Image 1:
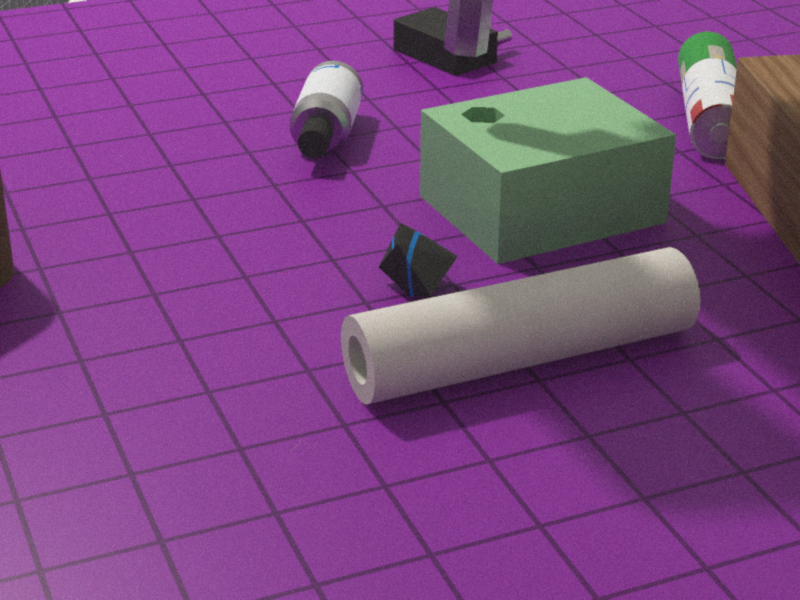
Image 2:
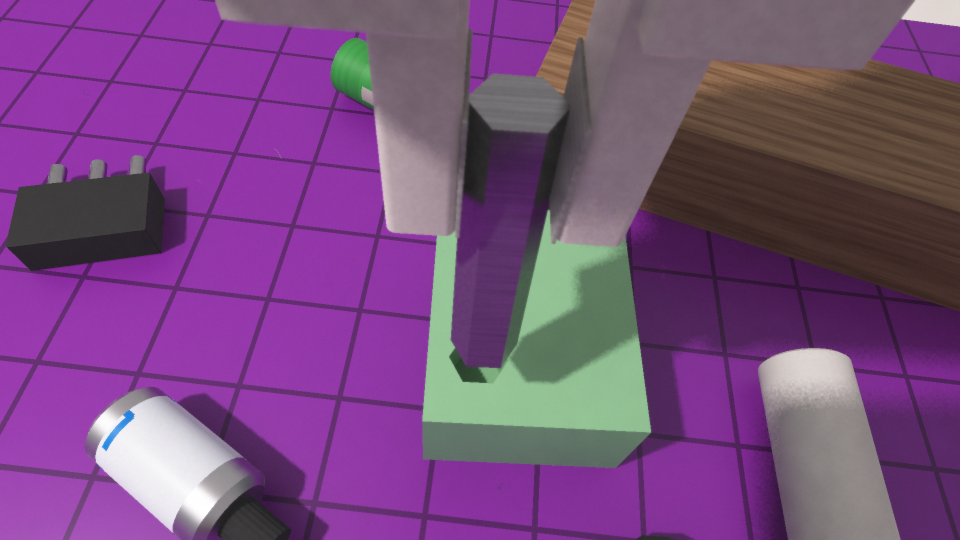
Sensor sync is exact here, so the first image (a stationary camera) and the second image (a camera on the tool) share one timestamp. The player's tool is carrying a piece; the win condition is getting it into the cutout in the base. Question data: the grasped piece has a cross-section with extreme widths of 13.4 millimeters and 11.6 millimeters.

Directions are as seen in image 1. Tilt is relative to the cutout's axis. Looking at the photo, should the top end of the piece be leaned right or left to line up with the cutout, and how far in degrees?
Left, 5°
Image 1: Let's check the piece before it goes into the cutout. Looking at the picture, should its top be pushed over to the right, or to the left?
Left
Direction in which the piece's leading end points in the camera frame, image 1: [-0.09, 0.88, 0.46]
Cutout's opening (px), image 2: [478, 358]
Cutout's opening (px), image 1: [483, 114]
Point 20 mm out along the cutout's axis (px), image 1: [485, 55]
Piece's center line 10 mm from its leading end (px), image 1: [469, 18]
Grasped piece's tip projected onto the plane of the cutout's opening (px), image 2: [476, 385]
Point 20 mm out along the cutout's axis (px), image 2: [485, 318]
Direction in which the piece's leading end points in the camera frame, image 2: [-0.07, 0.62, 0.78]
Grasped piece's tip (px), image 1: [465, 50]
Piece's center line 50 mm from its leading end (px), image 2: [512, 146]
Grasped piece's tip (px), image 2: [484, 341]
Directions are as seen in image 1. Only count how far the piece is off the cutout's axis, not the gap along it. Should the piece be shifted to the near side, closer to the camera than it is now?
No
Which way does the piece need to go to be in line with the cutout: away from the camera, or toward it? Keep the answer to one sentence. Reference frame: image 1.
It needs to go away from the camera.
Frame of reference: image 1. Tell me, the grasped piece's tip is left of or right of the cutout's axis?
Left
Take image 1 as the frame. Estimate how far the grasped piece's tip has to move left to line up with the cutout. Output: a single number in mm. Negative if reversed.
-6
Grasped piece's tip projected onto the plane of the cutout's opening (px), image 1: [463, 118]
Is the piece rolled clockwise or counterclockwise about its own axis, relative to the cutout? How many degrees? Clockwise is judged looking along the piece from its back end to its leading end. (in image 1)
0°
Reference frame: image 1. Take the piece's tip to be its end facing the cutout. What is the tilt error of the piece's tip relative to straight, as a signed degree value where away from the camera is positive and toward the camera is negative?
-3°
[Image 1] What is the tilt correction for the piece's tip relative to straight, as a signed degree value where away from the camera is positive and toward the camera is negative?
+3°
